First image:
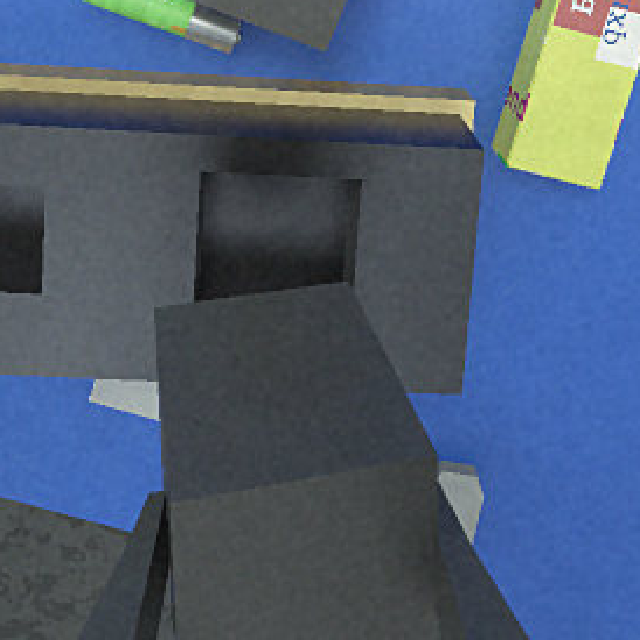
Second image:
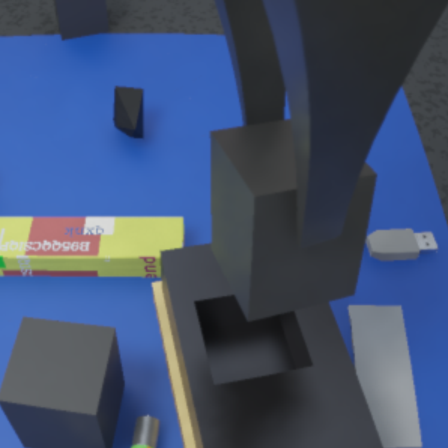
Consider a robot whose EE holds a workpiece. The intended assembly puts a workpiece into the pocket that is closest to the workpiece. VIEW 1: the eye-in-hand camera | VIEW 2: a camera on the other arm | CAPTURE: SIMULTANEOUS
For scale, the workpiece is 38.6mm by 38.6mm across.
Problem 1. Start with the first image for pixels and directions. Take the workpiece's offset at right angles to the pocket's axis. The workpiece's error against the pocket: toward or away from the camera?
Away
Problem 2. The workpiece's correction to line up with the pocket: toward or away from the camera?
Toward
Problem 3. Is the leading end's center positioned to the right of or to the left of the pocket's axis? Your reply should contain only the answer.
Left
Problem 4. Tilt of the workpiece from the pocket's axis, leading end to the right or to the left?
Left
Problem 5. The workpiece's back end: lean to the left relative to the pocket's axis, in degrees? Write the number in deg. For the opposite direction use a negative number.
-10
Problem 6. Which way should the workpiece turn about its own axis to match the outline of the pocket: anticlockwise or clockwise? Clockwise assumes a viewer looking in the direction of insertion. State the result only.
Clockwise
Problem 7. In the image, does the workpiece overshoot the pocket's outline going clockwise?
No.
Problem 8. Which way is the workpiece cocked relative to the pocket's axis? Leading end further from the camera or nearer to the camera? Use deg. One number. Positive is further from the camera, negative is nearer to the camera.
-1
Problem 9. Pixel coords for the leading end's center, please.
[256, 383]
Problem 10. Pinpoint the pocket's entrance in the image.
[276, 252]
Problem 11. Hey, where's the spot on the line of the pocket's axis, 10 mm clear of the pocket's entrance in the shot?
[276, 272]
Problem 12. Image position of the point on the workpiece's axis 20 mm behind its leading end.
[274, 456]
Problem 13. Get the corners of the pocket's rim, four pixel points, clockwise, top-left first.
[200, 171], [362, 179], [350, 331], [191, 323]
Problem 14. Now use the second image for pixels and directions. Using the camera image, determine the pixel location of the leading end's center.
[280, 271]
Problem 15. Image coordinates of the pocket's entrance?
[252, 332]
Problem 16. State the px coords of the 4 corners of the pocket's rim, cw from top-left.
[193, 301], [285, 285], [313, 365], [214, 384]
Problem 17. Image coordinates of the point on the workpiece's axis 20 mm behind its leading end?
[284, 225]
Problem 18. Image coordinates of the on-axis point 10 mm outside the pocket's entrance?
[254, 319]
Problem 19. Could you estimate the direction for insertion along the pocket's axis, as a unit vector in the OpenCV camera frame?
[0.04, 0.64, 0.76]
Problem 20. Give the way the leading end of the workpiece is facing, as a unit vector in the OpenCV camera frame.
[0.06, 0.77, 0.63]
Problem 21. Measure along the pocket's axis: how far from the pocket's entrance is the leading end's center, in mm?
44.1 mm
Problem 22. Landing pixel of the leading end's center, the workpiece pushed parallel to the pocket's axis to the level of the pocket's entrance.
[267, 338]
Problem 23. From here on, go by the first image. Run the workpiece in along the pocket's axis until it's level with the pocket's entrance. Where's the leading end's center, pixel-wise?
[259, 272]
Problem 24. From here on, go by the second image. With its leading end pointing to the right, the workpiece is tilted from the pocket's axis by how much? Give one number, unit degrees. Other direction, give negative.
4
